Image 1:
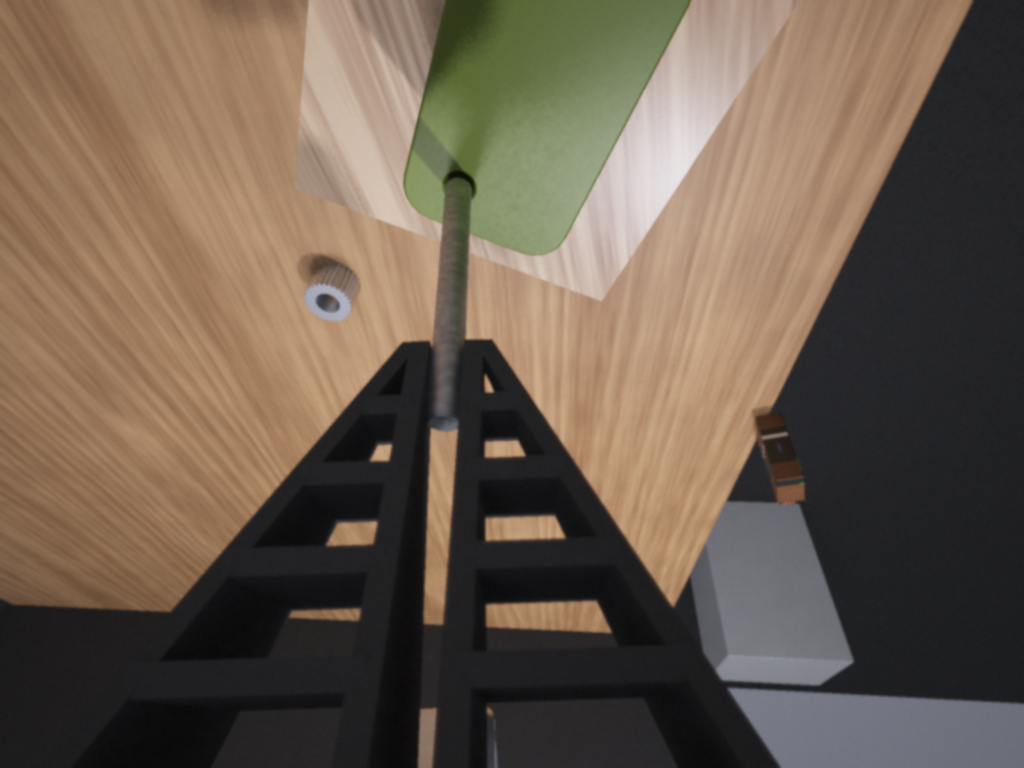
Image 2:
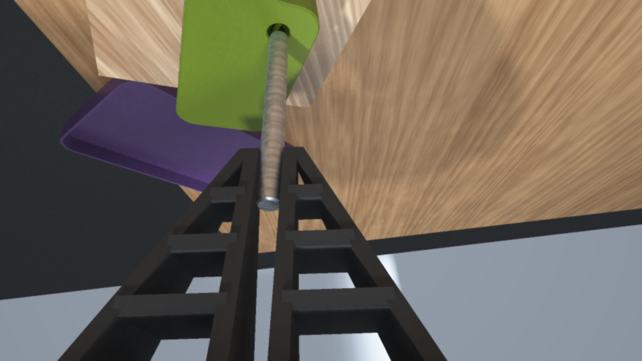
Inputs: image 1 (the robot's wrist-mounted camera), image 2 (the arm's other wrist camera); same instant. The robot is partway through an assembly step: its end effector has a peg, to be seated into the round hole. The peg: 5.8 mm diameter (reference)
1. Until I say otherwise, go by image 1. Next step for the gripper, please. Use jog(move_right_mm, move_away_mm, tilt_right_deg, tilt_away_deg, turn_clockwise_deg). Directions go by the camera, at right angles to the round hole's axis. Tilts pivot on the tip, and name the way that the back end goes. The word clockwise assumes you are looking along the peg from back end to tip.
jog(0.2, 0.5, -7, -6, 0)
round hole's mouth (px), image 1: (459, 187)
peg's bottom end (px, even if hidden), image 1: (458, 188)
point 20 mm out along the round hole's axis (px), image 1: (446, 234)
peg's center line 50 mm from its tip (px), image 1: (447, 370)
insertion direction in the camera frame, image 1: [0.06, -0.73, 0.68]
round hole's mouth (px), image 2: (278, 33)
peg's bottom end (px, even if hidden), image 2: (279, 38)
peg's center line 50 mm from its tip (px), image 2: (271, 167)
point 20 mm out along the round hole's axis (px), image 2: (282, 83)
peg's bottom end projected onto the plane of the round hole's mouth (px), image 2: (278, 34)
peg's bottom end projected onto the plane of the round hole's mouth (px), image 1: (459, 185)

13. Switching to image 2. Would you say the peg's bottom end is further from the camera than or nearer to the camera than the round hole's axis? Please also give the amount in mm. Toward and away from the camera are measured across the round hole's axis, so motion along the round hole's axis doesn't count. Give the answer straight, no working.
further, 0.5 mm
